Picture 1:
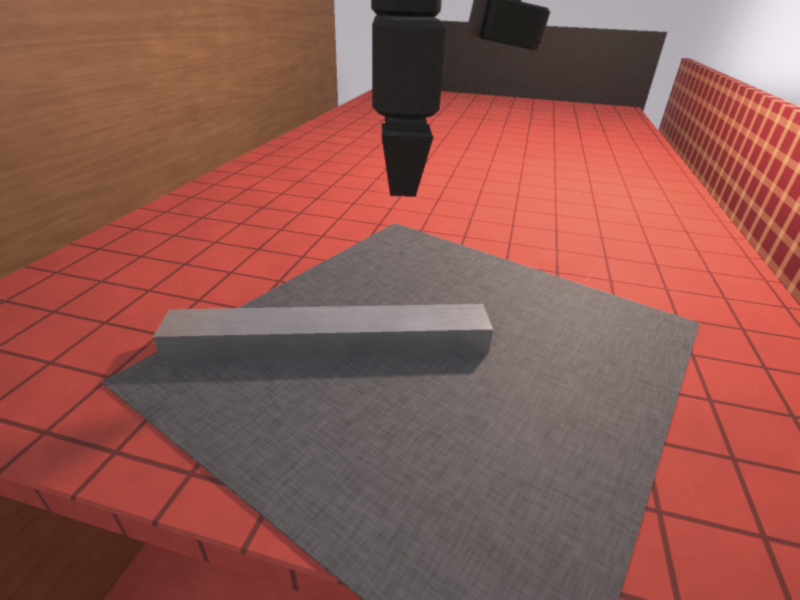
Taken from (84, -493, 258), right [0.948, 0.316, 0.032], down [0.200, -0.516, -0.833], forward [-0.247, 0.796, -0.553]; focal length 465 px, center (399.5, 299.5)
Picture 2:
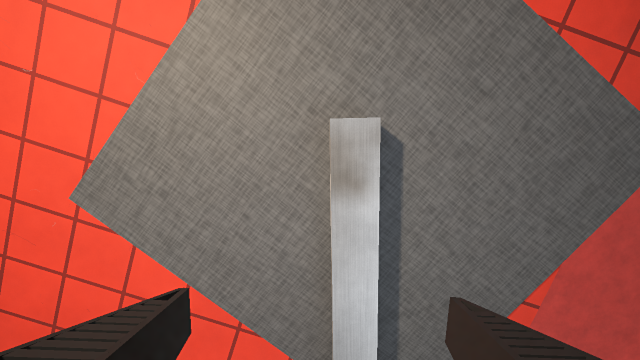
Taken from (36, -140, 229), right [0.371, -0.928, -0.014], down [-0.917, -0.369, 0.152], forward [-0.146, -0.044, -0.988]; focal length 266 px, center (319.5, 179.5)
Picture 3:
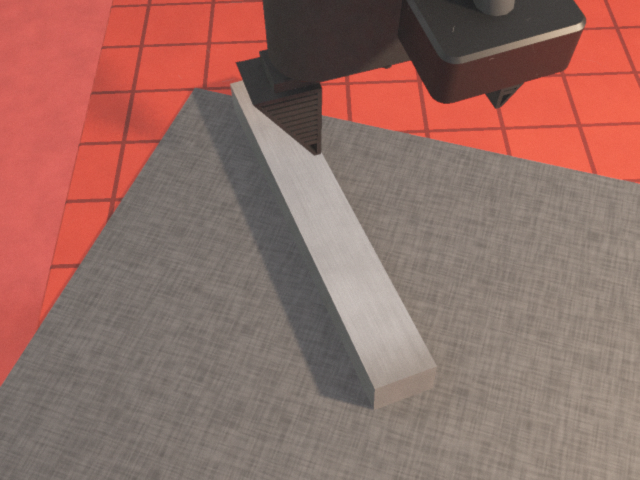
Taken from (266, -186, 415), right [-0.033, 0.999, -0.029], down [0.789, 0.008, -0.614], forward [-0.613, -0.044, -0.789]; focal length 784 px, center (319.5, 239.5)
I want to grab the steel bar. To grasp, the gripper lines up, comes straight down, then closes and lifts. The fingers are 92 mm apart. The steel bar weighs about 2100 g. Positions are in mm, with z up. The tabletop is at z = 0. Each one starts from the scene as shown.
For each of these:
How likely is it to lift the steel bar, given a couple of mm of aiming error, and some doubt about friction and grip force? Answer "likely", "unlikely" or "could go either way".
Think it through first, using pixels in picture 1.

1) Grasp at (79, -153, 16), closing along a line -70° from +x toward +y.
Open fingertips: (498, 299) and (522, 363)
Their height above the table: 16 mm
Way in: clear.
Between the pads: nothing. They close 10 mm to the side of it.
Answer: unlikely

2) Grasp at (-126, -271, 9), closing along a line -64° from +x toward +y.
Open fingertips: (236, 328) and (215, 407)
Their height above the table: 9 mm
Way in: a finger hits the steel bar at (243, 312).
Answer: unlikely
